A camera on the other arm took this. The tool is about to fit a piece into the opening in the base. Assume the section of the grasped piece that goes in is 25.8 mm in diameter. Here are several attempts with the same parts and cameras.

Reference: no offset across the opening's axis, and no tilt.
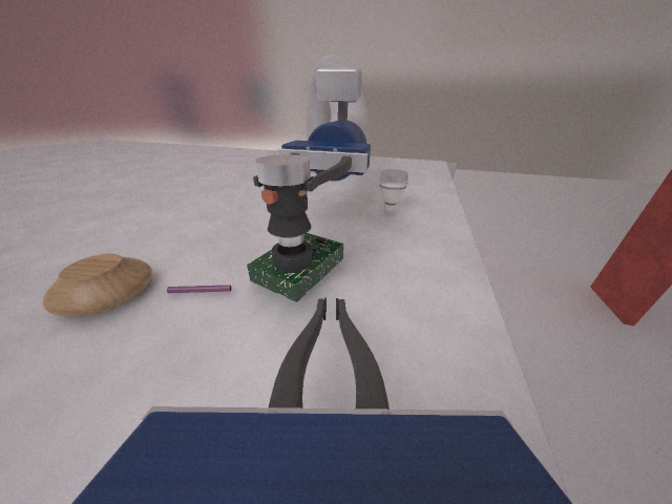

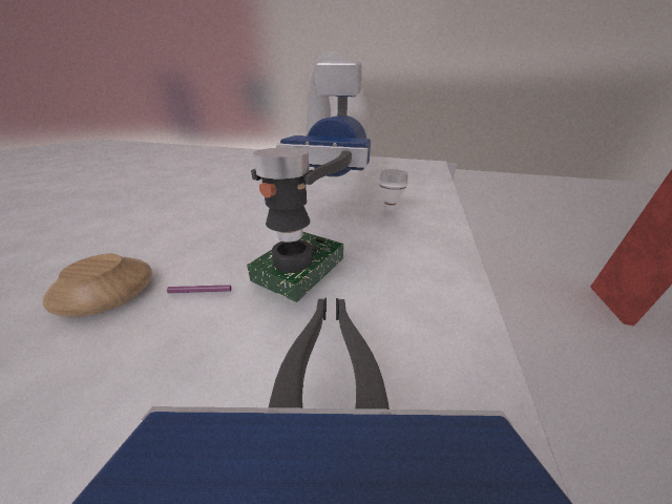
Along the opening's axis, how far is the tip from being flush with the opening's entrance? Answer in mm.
14.6 mm

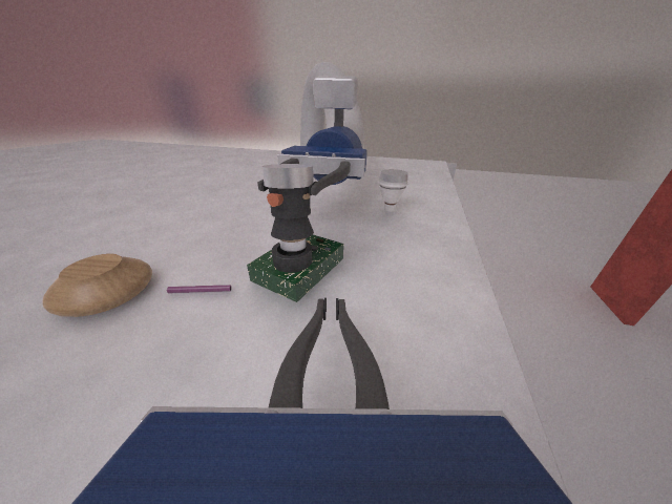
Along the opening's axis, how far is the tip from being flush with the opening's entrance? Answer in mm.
1.8 mm

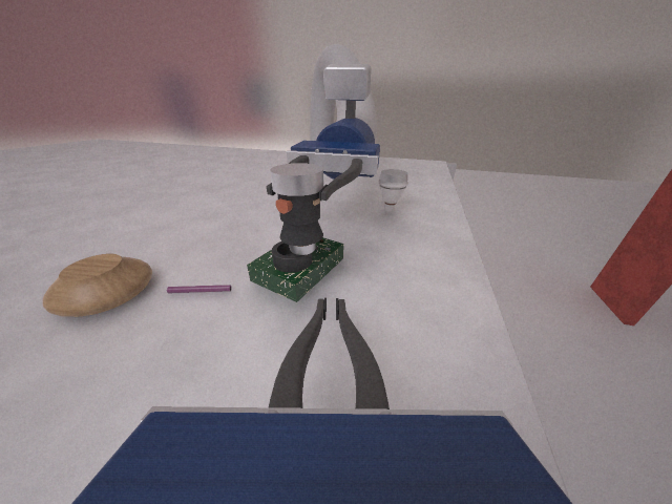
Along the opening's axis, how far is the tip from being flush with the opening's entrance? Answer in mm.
1.7 mm

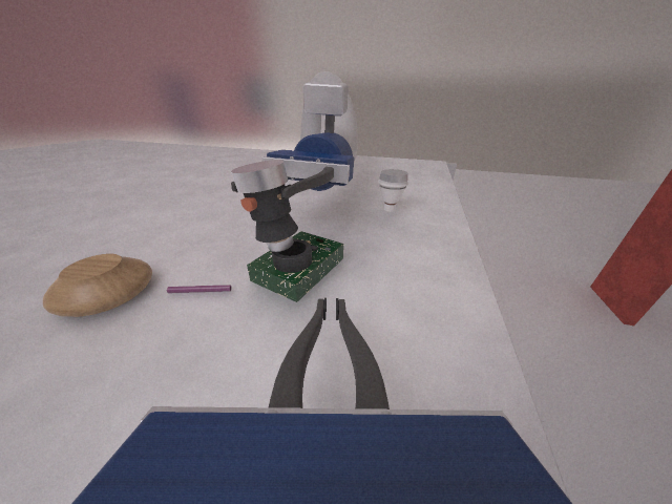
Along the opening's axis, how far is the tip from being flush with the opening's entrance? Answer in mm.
3.9 mm

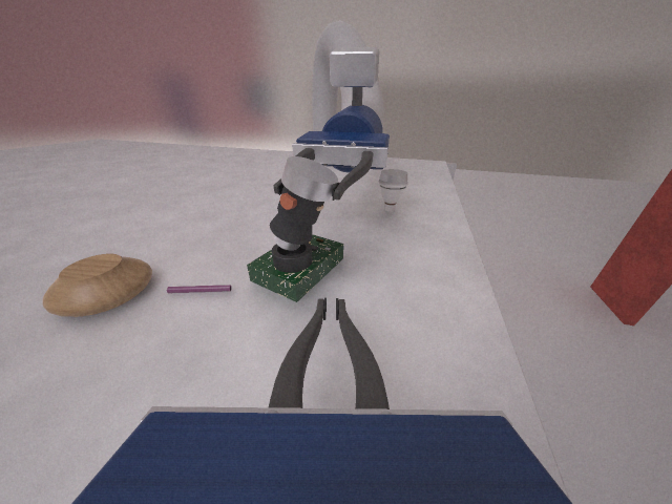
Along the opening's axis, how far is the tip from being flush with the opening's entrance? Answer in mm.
8.6 mm

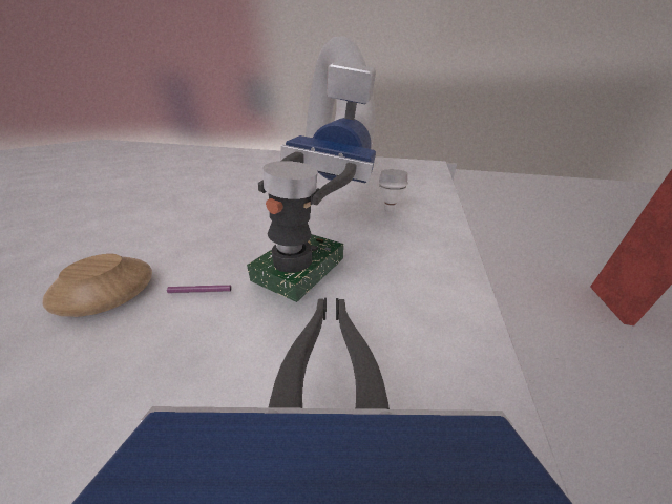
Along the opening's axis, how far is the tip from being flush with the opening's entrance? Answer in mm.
3.0 mm

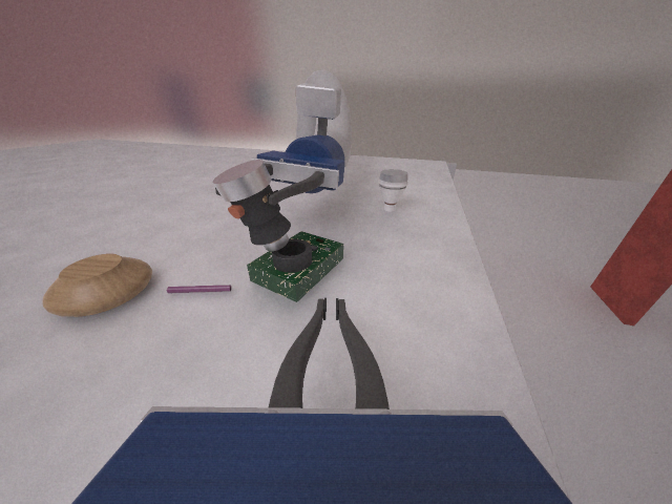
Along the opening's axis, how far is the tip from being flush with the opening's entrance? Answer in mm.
3.9 mm
